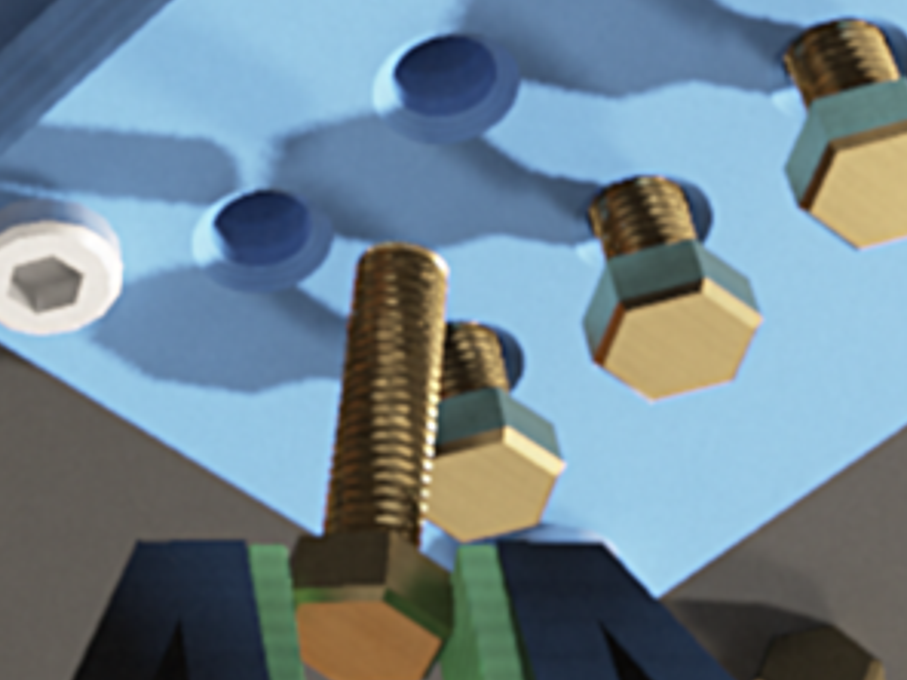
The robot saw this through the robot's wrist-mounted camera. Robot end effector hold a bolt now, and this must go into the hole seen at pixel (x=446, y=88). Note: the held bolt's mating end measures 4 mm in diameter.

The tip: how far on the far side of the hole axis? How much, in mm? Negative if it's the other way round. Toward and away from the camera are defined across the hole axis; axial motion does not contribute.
6

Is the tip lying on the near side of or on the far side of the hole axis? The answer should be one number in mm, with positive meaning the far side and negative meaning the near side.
6

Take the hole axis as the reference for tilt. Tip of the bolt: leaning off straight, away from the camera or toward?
Toward

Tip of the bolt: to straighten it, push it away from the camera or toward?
Away

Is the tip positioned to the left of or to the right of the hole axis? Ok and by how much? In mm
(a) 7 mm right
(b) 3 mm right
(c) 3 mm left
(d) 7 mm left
c

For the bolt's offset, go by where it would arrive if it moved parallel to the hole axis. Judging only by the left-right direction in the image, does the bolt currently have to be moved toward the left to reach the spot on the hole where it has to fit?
No
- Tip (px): [401, 268]
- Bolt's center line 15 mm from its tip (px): [367, 569]
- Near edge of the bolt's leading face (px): [393, 238]
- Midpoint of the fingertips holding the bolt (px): [362, 597]
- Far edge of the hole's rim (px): [454, 127]
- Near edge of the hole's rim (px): [438, 48]
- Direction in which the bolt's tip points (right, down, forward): [0.20, -0.70, 0.68]
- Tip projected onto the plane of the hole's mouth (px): [388, 203]
